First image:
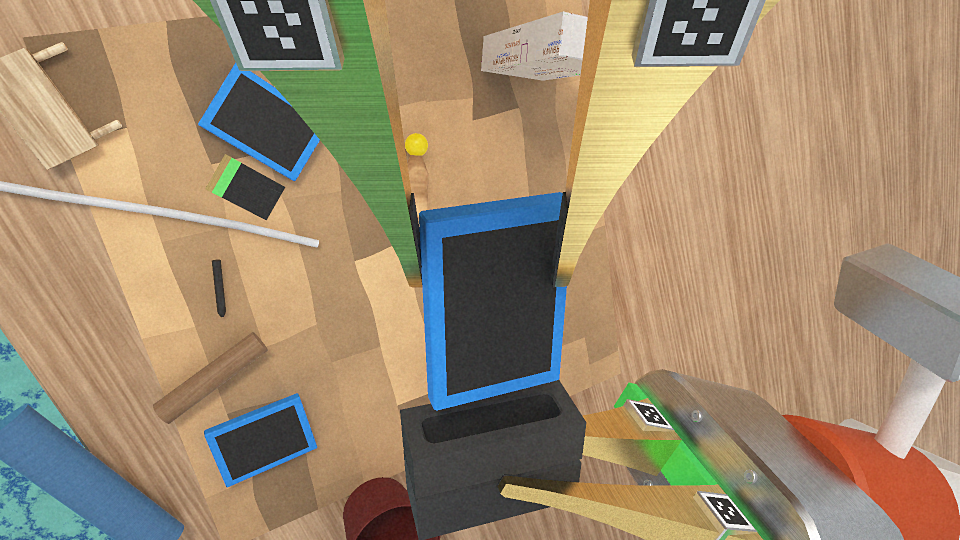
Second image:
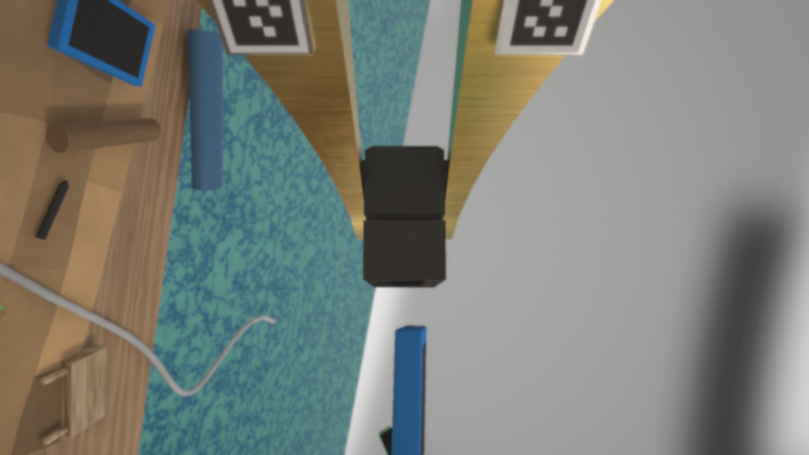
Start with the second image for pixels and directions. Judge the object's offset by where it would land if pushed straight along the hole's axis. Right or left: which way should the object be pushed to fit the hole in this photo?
It should be pushed to the left.
